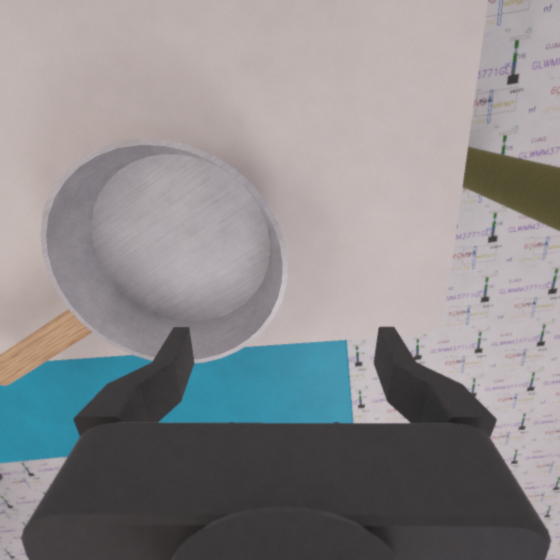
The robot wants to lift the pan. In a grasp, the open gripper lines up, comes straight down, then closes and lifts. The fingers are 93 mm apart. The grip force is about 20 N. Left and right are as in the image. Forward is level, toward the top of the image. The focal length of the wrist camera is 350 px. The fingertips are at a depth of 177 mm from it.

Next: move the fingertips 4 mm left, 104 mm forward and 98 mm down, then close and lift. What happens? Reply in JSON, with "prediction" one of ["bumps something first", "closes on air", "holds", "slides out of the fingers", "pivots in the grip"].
{"prediction": "closes on air"}

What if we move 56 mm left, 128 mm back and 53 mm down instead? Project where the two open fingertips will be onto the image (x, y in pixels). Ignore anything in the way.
(155, 433) and (270, 433)

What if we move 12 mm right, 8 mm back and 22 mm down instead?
(223, 333) and (386, 333)

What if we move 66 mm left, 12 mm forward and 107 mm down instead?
(137, 247) and (258, 246)

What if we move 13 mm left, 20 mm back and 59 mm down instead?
(197, 317) and (333, 316)

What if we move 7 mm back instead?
(193, 357) and (374, 357)

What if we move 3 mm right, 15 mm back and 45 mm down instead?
(216, 322) and (361, 321)

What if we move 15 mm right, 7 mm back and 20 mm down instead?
(227, 334) and (392, 333)

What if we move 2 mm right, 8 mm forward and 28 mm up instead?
(179, 370) and (398, 370)
